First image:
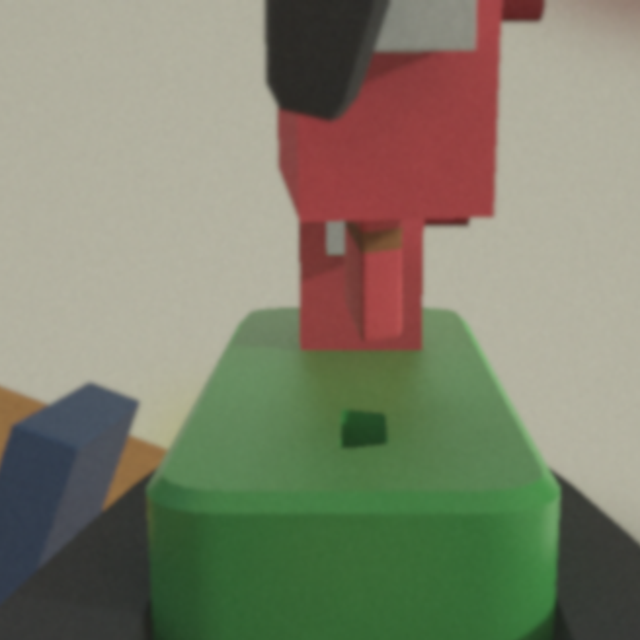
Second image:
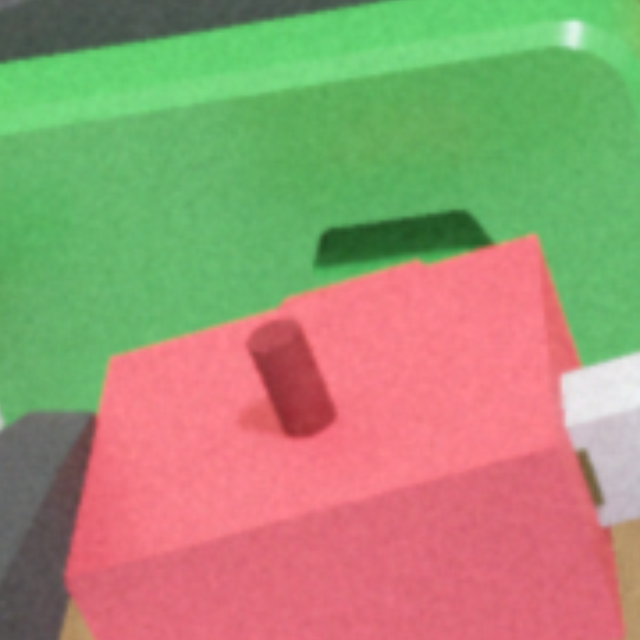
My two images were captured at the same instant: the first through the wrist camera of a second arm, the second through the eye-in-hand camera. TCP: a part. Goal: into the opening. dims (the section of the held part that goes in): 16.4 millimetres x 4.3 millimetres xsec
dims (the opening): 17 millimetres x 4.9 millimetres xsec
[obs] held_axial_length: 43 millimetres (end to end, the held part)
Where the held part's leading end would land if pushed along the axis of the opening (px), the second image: (372,237)
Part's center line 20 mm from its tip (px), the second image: (353,429)
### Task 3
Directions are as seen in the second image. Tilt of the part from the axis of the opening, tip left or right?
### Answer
Left
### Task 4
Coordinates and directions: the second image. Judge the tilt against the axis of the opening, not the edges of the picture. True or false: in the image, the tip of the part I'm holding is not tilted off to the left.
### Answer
False
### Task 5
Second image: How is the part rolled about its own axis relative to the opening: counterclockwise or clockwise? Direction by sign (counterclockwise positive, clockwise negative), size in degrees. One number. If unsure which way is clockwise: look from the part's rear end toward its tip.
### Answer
6.2
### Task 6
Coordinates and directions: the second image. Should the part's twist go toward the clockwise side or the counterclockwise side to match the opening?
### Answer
clockwise
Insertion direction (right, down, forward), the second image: [0.11, -0.56, 0.82]
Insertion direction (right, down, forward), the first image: [0.00, 0.96, 0.27]
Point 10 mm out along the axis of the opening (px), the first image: (363,333)
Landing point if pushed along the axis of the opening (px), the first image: (372,422)
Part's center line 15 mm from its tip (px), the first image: (372,175)
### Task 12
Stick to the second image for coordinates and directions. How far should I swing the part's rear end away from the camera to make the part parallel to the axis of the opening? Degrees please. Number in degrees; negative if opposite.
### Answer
1.8
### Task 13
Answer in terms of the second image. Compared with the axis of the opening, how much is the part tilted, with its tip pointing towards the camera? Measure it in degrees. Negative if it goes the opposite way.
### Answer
-1.8
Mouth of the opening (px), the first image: (363,427)
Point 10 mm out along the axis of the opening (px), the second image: (387,300)
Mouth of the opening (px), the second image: (399,242)
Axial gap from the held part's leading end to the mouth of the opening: 11 mm
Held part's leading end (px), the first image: (372,321)
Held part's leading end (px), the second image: (358,299)
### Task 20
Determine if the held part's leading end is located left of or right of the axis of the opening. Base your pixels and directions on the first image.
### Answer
Right
